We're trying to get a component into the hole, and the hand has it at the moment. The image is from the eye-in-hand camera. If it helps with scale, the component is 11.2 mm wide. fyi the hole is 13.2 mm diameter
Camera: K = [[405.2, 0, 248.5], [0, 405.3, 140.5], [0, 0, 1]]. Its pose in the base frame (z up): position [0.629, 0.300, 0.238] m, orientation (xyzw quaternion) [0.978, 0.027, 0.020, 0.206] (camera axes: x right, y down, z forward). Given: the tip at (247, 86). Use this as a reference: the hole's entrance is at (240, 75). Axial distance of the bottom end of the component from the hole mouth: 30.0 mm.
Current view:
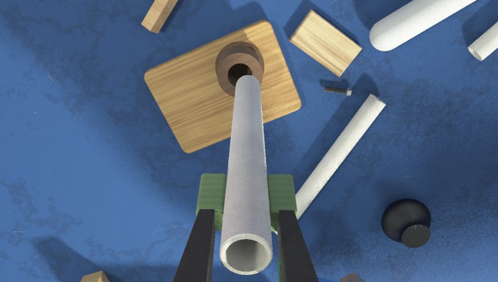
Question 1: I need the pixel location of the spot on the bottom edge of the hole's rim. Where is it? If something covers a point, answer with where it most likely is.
(240, 87)
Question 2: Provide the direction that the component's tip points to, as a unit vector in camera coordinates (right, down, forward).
[0.00, -0.44, 0.90]
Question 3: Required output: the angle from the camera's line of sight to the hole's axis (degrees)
14.7
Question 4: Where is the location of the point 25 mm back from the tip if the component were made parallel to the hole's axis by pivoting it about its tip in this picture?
(249, 104)
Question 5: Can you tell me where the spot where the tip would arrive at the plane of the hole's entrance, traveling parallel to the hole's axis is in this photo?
(246, 70)
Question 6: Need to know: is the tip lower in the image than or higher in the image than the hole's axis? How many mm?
2.6 mm higher
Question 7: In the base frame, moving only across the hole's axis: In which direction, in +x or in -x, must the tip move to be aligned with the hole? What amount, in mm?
3.3 mm -x
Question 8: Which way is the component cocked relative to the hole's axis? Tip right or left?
Right
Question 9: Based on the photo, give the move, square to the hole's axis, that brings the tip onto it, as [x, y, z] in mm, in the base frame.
[-3.3, -2.8, 0.0]
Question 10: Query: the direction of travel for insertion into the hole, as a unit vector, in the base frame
[0.00, 0.00, -1.00]
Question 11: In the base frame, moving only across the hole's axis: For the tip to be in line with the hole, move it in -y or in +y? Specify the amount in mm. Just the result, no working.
2.8 mm -y
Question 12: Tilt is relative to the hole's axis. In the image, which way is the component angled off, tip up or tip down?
Tip up
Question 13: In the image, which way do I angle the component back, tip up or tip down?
Tip down
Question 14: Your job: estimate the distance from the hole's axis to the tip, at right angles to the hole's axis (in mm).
4.3
